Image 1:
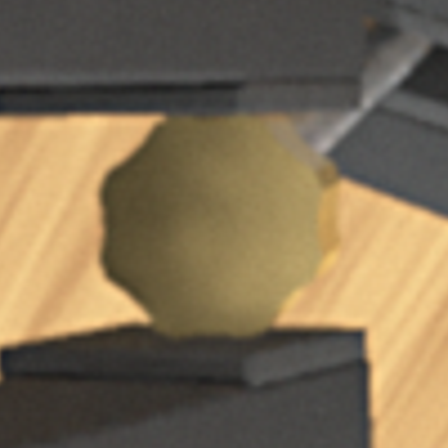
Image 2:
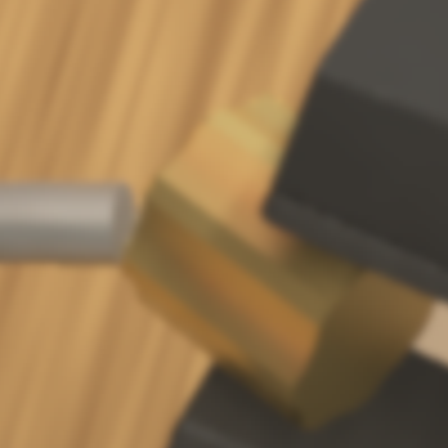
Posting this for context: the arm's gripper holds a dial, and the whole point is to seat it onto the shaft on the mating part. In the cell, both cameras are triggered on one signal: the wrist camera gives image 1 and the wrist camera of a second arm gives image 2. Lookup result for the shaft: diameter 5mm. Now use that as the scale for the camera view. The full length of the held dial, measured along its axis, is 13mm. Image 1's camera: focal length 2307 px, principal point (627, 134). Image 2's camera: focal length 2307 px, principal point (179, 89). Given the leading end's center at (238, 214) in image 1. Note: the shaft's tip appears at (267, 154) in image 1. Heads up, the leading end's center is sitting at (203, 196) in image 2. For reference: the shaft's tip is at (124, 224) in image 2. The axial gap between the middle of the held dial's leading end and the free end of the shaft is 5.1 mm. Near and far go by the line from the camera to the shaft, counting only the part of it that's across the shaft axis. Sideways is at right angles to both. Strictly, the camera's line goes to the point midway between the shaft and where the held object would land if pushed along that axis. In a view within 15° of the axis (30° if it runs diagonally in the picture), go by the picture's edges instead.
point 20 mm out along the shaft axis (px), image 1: (110, 300)
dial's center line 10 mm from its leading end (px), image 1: (217, 222)
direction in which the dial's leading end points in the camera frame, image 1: [-0.04, -0.02, 1.00]
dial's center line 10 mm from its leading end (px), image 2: (332, 292)
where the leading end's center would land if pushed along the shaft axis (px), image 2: (120, 195)
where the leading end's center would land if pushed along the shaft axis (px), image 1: (275, 179)
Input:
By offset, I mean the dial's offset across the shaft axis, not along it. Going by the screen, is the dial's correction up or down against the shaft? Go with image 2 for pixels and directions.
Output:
The correction is down on the screen.
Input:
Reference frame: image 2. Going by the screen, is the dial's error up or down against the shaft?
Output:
The error is up on the screen.
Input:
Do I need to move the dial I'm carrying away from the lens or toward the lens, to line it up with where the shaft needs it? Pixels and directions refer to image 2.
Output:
I need to move it away from the lens.
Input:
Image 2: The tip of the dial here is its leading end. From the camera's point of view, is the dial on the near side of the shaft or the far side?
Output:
The near side.
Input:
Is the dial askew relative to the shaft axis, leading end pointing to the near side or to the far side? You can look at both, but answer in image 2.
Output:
far side
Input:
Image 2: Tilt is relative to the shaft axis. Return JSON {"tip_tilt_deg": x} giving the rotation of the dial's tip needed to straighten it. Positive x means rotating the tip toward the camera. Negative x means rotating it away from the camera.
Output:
{"tip_tilt_deg": 14.7}
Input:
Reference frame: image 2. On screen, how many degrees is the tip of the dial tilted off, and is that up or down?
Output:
32.0°, up
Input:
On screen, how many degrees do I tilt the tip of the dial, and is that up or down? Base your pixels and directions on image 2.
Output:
32.0°, down
